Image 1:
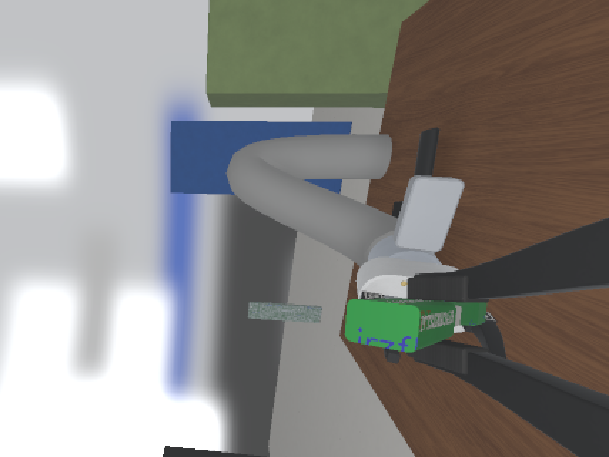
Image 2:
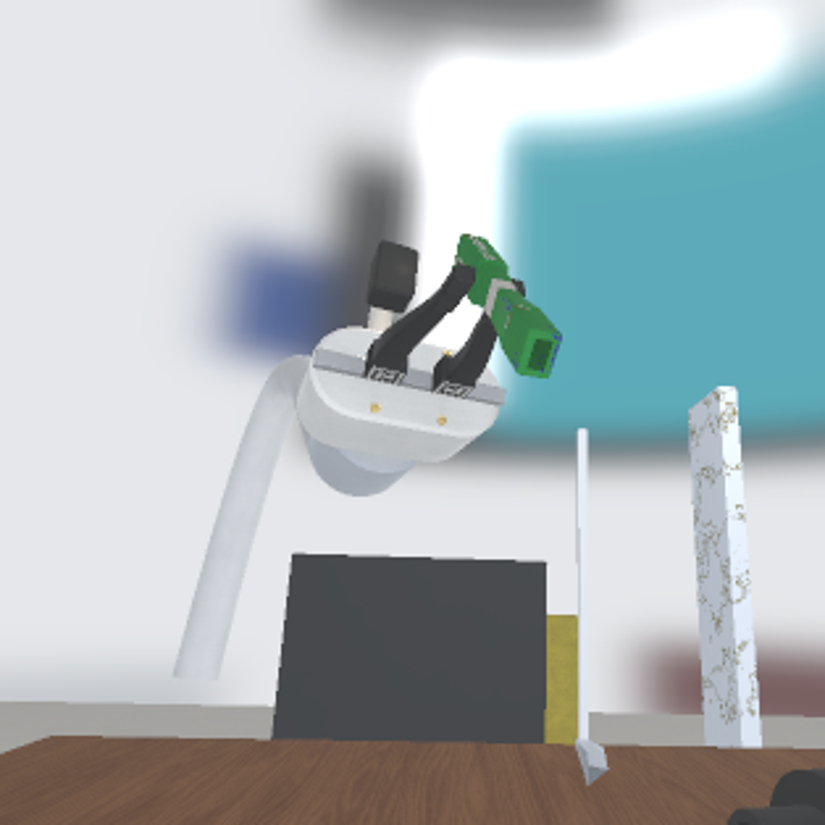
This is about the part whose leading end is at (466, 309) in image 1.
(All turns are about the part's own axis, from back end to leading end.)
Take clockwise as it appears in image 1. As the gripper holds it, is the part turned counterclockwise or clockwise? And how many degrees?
Clockwise, 4°
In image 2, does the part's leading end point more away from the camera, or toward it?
Toward
